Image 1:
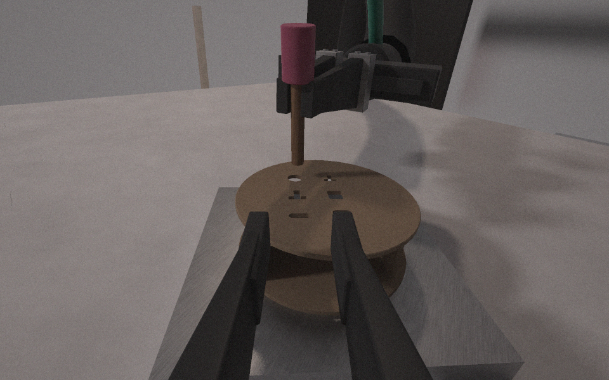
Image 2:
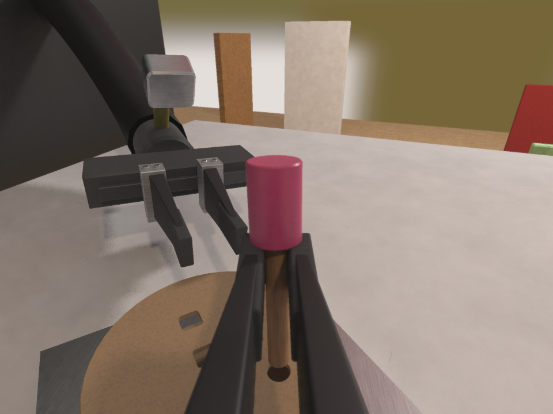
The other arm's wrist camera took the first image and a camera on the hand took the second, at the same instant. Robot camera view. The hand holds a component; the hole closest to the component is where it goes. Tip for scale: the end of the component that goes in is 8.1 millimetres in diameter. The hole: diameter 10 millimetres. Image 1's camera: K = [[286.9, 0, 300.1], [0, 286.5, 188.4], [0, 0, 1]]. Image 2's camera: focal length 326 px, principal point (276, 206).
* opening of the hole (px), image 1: (295, 177)
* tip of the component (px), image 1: (297, 162)
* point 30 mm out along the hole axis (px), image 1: (296, 134)
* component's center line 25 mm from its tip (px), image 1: (297, 127)
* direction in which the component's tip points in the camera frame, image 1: [-0.01, 0.81, 0.59]
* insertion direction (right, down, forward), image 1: [-0.05, 0.88, 0.48]
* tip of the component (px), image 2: (278, 359)
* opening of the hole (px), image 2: (278, 370)
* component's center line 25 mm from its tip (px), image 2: (277, 307)
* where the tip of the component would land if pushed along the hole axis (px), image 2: (278, 376)
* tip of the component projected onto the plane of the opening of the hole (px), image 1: (296, 176)
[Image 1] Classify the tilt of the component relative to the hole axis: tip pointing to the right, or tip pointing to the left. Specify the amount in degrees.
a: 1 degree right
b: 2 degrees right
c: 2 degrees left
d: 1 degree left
b
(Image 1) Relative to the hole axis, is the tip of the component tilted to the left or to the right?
right
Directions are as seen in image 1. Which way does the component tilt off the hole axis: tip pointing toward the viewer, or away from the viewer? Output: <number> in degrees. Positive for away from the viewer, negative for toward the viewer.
7
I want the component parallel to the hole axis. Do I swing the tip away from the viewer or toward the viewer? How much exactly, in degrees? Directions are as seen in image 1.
toward, 7 degrees
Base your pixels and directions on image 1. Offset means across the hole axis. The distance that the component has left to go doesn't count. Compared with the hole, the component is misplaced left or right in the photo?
Right
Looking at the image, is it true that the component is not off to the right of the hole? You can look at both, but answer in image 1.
No
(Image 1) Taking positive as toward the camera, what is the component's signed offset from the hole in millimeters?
-2.3 mm
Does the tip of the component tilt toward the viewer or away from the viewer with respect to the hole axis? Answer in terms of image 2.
toward
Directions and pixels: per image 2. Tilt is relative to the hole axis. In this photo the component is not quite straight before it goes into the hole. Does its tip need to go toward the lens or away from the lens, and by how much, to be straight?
Away from the lens, 7°
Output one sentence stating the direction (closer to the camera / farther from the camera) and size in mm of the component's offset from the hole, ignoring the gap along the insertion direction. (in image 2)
The component is 2.6 mm closer to the camera.
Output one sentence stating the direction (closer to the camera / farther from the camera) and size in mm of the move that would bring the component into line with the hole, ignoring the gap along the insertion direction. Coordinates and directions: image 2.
Move it 2.6 mm farther from the camera.
